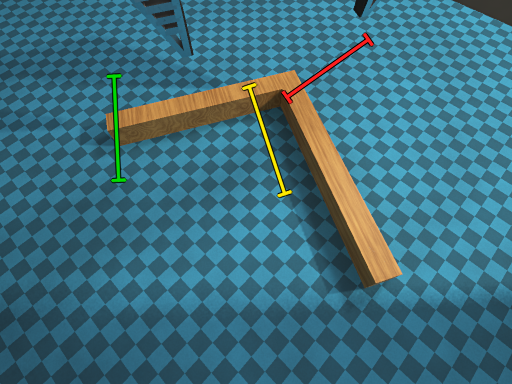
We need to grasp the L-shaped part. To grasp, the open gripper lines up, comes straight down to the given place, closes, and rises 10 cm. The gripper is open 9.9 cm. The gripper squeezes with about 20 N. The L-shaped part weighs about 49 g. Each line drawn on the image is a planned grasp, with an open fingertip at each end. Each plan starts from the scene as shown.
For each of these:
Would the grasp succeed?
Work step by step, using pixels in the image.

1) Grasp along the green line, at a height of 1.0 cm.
Open fingertips: [114, 76] and [118, 180]
Way in: clear.
The fingers overlap it by 0.8 cm from their tips.
Width at the pads: 1.5 cm
Once gripped, the pads press on it head-on.
Weight: about 49 g
Center of mass: [265, 138], 10.9 cm horizontally from the middle of where it's gripped
The pads can hold that.
Answer: Yes

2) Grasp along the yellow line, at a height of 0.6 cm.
Open fingertips: [249, 86] and [284, 193]
Way in: clear.
The fingers overlap it by 1.2 cm from their tips.
Width at the pads: 1.5 cm
Once gripped, the pads press on it head-on.
Weight: about 49 g
Center of mass: [265, 138], 4.1 cm horizontally from the middle of where it's gripped
The pads can hold that.
Answer: Yes
